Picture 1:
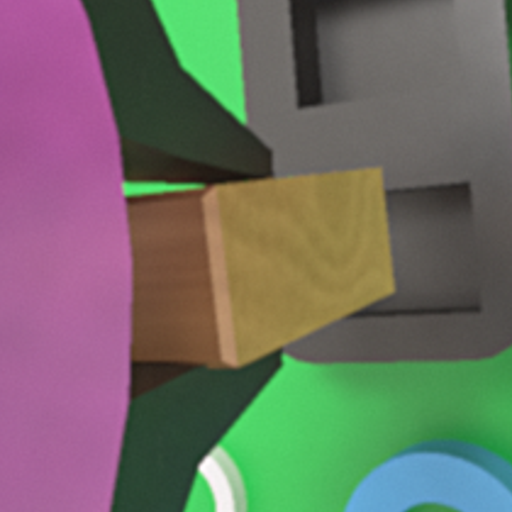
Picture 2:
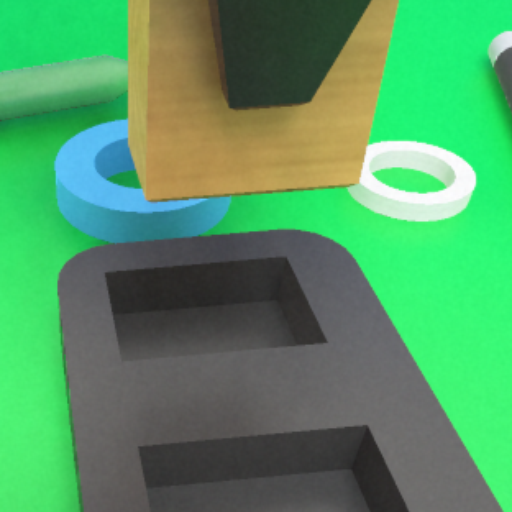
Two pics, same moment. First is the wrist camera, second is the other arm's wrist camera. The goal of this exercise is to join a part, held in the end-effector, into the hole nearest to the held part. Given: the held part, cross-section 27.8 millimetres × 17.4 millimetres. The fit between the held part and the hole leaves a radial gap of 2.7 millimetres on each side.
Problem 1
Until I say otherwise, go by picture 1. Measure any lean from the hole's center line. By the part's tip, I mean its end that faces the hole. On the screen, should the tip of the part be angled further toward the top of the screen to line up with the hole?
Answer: No

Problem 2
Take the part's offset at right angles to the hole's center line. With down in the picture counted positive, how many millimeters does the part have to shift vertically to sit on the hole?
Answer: 4 mm
